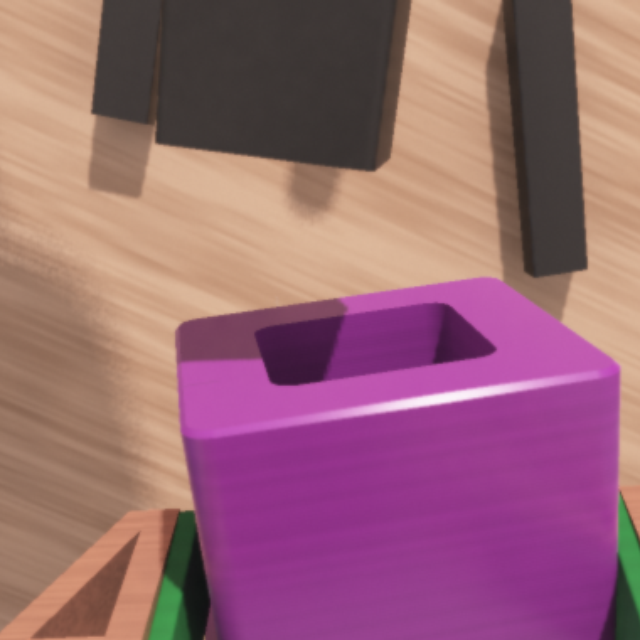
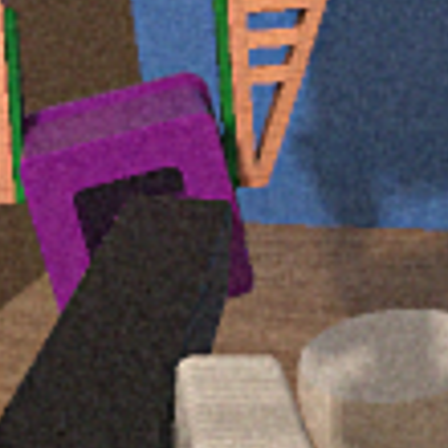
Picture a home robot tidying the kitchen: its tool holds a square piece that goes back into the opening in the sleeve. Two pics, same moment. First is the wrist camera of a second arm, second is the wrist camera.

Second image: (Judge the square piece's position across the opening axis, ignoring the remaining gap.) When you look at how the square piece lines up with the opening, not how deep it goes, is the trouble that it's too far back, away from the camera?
No

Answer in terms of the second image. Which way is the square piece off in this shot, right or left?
It's off to the right.

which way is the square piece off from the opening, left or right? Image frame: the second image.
right

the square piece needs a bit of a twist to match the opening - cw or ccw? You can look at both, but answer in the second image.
ccw

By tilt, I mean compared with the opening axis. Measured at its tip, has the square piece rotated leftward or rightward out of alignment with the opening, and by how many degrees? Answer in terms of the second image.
Rightward, 13°

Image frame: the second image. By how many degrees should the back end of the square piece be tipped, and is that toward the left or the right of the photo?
13°, toward the right.

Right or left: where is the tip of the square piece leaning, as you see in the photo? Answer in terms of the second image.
right
